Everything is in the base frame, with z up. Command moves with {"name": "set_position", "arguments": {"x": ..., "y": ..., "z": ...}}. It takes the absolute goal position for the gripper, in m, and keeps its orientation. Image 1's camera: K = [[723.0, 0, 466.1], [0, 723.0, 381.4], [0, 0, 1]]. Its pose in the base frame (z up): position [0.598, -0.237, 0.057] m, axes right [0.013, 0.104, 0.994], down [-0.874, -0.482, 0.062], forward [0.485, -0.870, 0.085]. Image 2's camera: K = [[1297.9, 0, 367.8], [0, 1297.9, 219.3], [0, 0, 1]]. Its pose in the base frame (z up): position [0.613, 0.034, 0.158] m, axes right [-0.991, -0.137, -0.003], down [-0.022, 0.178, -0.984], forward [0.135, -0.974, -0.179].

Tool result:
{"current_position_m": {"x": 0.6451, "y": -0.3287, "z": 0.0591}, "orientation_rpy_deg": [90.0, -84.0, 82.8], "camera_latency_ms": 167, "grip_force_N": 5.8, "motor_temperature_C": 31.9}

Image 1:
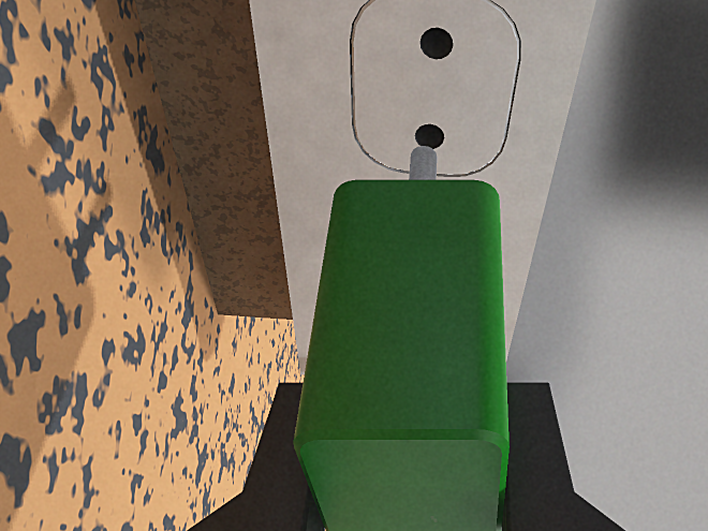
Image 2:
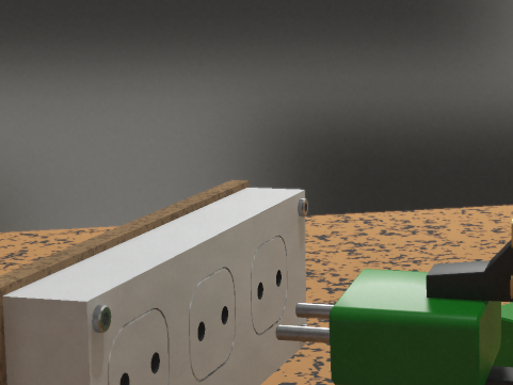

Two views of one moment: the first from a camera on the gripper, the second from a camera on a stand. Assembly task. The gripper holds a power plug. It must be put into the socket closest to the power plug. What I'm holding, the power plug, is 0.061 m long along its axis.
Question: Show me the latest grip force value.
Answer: 5.8 N
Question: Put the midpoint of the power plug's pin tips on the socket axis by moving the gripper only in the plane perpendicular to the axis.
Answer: {"name": "set_position", "arguments": {"x": 0.6460, "y": -0.3209, "z": 0.0591}}
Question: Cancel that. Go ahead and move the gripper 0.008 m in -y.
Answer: {"name": "set_position", "arguments": {"x": 0.6451, "y": -0.3367, "z": 0.0591}}
